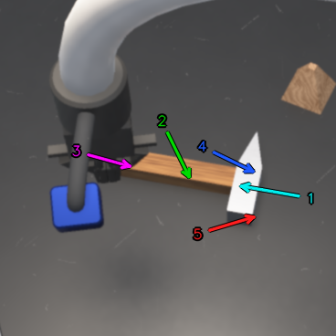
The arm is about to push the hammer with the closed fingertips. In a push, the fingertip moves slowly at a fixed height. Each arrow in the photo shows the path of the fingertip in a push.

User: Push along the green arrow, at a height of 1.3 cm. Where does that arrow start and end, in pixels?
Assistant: From [167, 132] to [189, 176]

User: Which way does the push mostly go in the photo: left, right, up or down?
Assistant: down

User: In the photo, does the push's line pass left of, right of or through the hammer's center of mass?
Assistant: Left of it

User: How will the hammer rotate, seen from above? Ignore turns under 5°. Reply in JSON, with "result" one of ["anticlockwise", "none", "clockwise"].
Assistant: {"result": "anticlockwise"}
